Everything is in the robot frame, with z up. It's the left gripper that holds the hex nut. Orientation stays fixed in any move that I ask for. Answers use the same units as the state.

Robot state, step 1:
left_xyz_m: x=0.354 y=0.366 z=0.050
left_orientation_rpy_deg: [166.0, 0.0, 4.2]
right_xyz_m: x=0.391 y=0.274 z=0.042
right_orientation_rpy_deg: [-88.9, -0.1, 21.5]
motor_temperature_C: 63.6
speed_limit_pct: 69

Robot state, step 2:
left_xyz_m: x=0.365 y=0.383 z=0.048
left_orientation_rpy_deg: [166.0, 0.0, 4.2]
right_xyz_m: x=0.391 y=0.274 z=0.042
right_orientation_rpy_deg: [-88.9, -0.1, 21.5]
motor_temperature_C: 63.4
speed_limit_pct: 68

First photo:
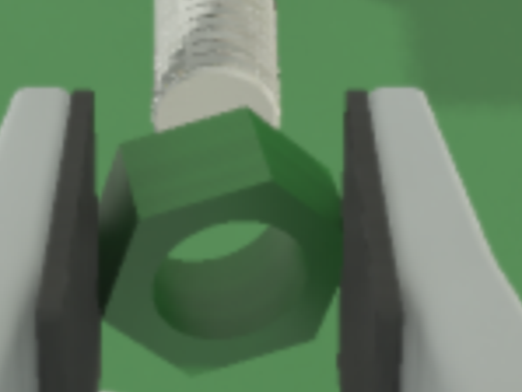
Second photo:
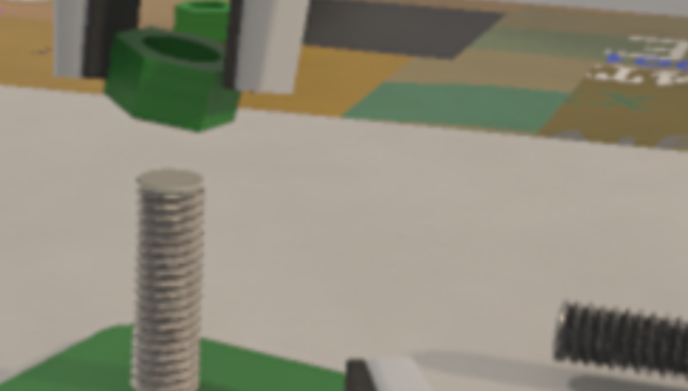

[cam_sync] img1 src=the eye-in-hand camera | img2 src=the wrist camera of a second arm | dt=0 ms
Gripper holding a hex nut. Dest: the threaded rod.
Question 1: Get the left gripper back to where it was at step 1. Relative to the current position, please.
x=-0.011 y=-0.017 z=0.002
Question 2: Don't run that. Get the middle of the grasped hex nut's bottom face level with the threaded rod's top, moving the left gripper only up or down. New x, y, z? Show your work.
Now at x=0.365 y=0.383 z=0.048
Move by x=0.000 y=0.000 z=-0.010
x: 0.365 + 0.000 = 0.365
y: 0.383 + 0.000 = 0.383
z: 0.048 - 0.010 = 0.038
Answer: x=0.365 y=0.383 z=0.038
